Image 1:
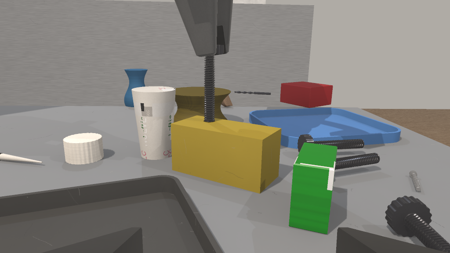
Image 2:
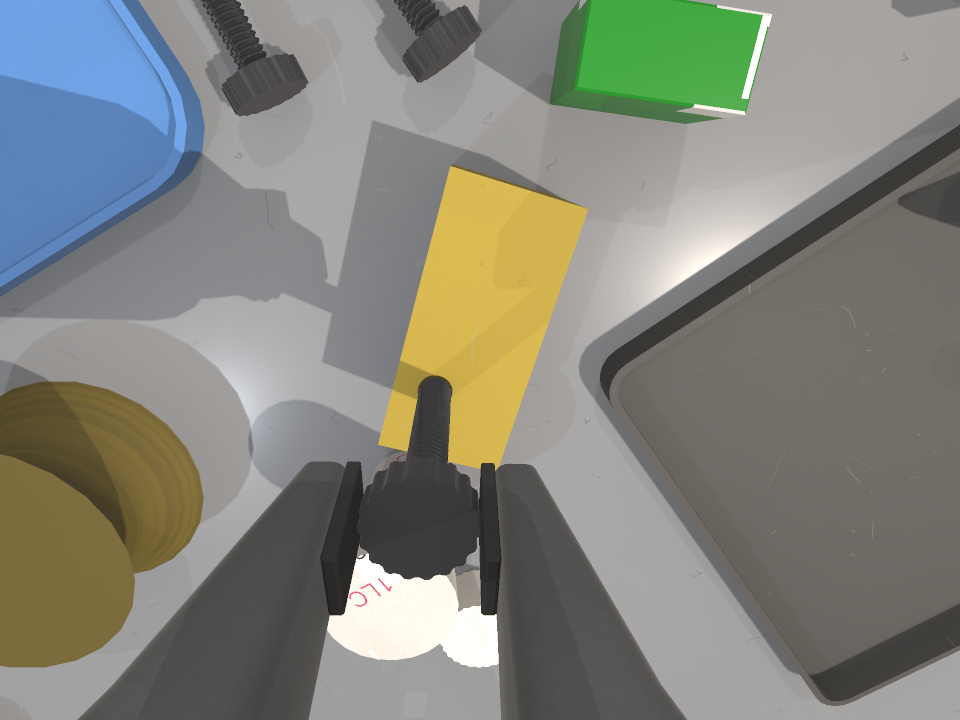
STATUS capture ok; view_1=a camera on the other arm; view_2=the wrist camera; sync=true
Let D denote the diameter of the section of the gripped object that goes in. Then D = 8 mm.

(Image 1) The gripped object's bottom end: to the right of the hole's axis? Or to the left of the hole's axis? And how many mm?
0 mm
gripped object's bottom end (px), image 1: (209, 120)
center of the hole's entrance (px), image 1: (209, 121)
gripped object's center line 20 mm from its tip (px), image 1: (209, 93)
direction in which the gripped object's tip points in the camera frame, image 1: [-0.02, 0.97, 0.26]
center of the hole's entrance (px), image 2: (435, 391)
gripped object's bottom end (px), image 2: (435, 391)
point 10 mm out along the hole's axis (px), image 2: (433, 409)
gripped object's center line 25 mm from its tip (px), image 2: (429, 440)
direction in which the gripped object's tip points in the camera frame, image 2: [-0.04, -0.35, 0.94]
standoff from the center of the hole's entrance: 0 mm
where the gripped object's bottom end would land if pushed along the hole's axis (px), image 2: (435, 391)
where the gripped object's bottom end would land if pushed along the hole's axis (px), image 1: (209, 121)
